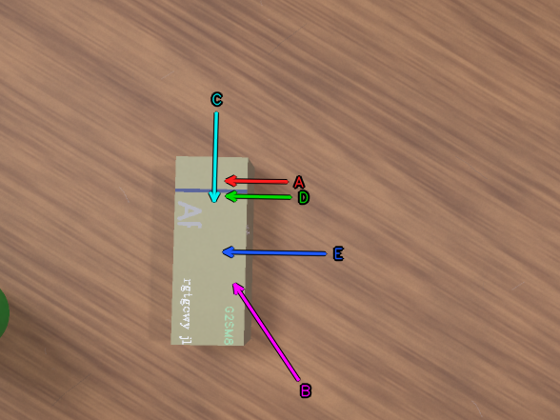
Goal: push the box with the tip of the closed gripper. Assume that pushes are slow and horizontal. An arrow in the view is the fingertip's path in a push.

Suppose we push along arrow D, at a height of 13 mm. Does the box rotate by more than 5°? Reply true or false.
true

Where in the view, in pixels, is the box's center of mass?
[215, 251]

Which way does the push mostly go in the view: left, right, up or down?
left

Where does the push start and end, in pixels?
From [290, 197] to [227, 196]
